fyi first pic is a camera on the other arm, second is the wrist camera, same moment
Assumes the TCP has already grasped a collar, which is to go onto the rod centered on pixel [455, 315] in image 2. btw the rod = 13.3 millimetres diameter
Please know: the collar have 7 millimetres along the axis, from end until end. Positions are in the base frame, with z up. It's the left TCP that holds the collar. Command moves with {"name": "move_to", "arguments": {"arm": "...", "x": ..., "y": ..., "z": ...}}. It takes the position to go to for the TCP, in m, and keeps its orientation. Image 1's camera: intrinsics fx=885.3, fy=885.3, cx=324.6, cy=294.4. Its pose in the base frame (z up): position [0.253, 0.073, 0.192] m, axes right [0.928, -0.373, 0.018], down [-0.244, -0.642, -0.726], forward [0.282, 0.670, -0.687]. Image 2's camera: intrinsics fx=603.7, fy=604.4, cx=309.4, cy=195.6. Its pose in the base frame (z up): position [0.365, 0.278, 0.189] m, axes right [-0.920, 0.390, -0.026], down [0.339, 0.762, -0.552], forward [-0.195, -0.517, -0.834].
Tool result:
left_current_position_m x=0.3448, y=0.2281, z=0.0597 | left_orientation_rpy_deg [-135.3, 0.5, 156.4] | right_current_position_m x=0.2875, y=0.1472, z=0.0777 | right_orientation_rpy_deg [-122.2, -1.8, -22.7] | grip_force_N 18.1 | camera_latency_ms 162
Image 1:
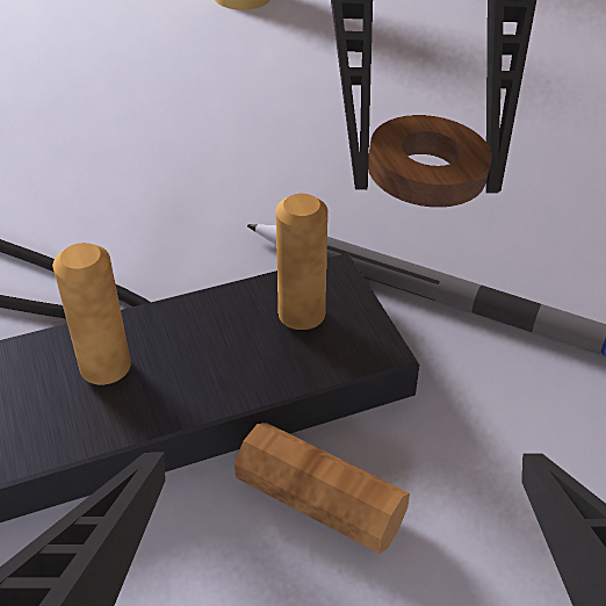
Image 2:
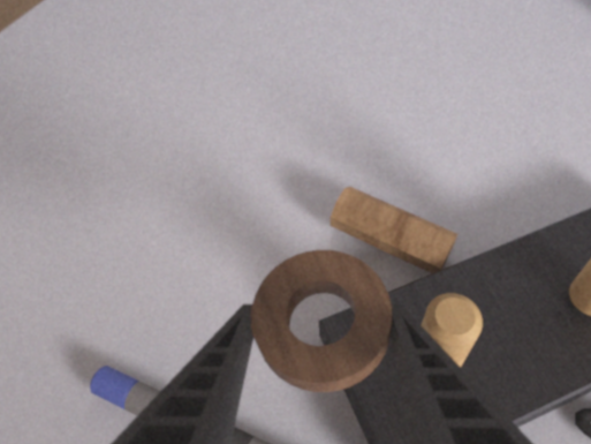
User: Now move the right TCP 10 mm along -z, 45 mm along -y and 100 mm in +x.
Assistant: {"name": "move_to", "arguments": {"arm": "right", "x": 0.3875, "y": 0.1022, "z": 0.0677}}
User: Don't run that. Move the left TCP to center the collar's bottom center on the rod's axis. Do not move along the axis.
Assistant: {"name": "move_to", "arguments": {"arm": "left", "x": 0.3144, "y": 0.2358, "z": 0.0597}}
